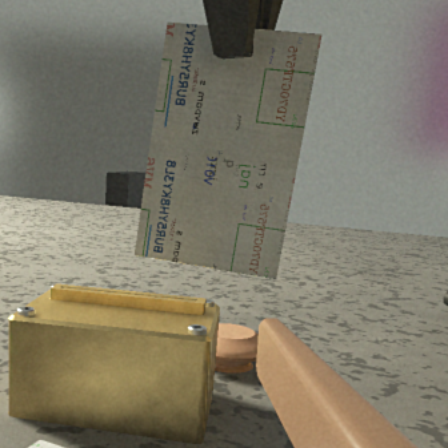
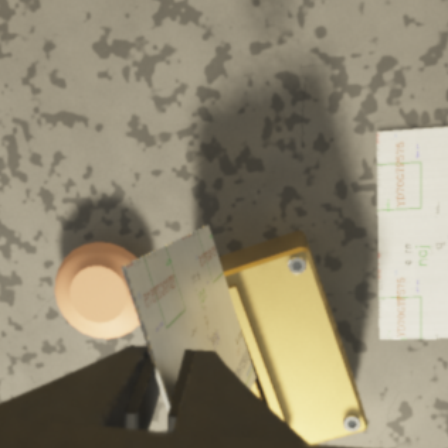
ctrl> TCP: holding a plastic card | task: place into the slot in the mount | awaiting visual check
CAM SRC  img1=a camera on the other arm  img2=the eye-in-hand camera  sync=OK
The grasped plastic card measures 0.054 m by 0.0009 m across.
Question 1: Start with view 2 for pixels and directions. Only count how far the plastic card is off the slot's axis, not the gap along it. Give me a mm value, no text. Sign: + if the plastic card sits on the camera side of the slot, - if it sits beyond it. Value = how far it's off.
27.2
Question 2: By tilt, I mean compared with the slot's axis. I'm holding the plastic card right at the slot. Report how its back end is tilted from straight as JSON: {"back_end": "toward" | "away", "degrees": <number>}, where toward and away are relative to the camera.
{"back_end": "toward", "degrees": 2}
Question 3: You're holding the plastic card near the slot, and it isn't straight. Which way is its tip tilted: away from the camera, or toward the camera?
away
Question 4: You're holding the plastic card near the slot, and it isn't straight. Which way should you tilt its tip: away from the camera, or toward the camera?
toward
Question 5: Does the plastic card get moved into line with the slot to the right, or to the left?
right
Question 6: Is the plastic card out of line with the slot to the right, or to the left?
left
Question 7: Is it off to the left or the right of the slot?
left
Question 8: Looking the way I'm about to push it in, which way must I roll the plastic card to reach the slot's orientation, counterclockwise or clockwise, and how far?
Counterclockwise, 2°.
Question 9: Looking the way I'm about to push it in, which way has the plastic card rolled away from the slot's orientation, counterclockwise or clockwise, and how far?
Clockwise, 2°.
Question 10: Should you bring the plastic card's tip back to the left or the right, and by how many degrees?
The left, 5°
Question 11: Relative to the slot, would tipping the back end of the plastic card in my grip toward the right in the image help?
Yes
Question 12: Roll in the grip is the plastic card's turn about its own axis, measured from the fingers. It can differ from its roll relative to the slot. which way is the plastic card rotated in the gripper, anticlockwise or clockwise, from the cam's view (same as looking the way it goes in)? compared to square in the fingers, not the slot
anticlockwise
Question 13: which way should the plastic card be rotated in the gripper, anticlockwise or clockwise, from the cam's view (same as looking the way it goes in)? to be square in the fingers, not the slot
clockwise
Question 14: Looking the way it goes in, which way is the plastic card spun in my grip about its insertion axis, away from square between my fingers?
Counterclockwise
